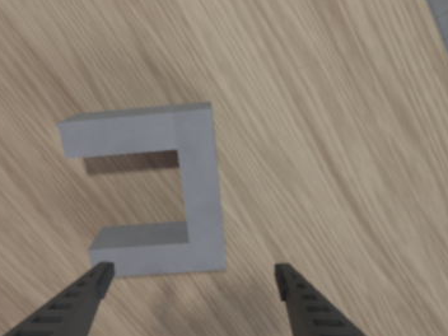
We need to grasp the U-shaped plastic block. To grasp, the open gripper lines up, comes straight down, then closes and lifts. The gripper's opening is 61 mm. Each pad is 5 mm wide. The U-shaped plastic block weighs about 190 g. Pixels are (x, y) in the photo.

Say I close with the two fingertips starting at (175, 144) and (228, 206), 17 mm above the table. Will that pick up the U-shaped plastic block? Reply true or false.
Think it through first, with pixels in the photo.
Way in: a finger hits the U-shaped plastic block at (174, 147).
Answer: false
